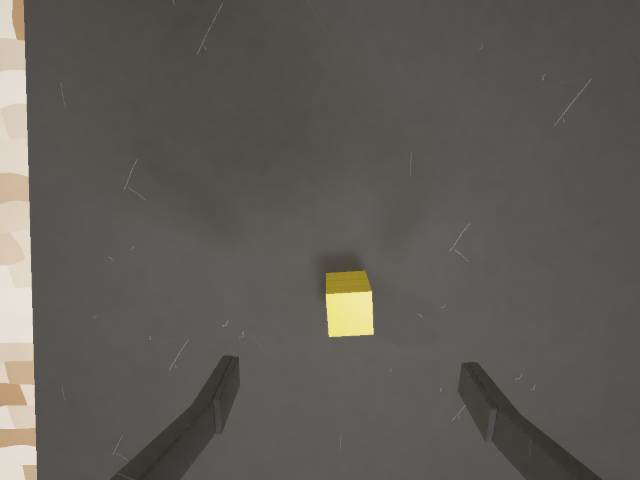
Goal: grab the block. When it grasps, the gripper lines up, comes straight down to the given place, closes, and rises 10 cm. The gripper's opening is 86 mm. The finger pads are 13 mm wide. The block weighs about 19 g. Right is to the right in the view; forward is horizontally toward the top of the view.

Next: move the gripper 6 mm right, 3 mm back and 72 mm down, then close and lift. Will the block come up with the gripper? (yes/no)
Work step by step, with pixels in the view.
Open fingertips: (279, 300) and (423, 304)
Their height above the table: 14 mm
Way in: clear.
The fingers overlap it by 19 mm from their tips.
Width at the pads: 25 mm
Once gripped, the pads press on it head-on.
Weight: about 19 g
Center of mass: (348, 301), 1 mm horizontally from the middle of where it's gripped
The pads can hold that.
Answer: yes
